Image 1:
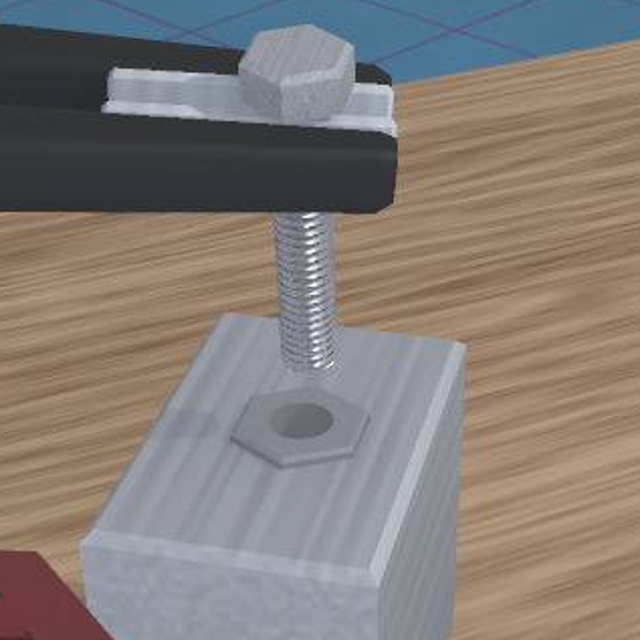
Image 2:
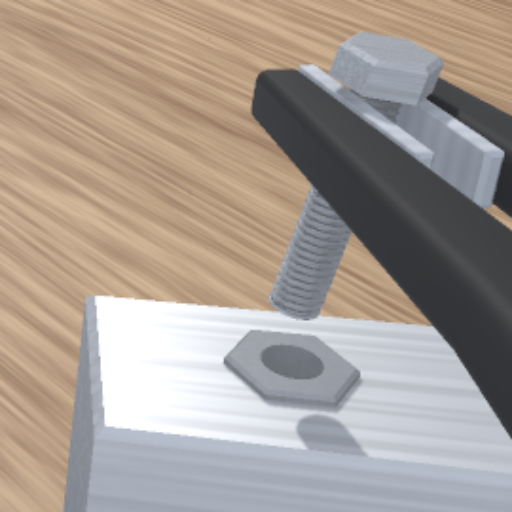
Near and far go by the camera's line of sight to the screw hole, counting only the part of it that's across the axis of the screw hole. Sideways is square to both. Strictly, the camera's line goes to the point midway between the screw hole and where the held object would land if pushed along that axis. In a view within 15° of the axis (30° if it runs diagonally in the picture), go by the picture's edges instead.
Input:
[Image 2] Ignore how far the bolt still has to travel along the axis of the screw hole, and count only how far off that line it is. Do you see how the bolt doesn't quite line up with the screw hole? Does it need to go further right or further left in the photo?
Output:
It needs to go further right.
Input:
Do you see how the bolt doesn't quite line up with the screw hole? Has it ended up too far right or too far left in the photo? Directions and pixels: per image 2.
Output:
It's ended up too far left.
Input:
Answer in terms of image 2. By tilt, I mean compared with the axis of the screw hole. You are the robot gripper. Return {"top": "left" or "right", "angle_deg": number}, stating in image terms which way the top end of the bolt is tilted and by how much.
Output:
{"top": "right", "angle_deg": 8}
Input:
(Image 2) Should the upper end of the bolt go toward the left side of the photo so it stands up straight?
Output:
Yes
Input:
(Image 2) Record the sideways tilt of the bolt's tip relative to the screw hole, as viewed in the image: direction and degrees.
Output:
Left, 8°
